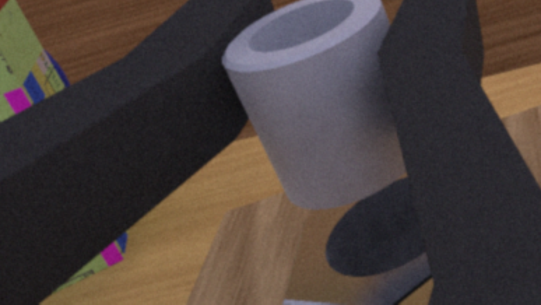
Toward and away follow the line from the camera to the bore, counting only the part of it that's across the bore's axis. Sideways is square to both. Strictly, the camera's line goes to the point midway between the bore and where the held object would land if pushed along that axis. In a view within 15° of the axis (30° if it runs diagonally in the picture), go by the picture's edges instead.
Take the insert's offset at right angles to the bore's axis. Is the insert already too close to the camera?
Yes
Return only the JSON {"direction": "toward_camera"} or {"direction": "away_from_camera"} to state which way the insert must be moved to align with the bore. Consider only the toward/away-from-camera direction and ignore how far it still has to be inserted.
{"direction": "away_from_camera"}
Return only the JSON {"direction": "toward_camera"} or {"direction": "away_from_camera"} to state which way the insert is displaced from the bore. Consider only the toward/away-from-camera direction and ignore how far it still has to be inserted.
{"direction": "toward_camera"}
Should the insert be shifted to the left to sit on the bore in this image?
No
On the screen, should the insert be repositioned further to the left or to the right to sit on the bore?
It should be repositioned further to the right.
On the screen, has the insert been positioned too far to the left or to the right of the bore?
It has been positioned too far to the left.
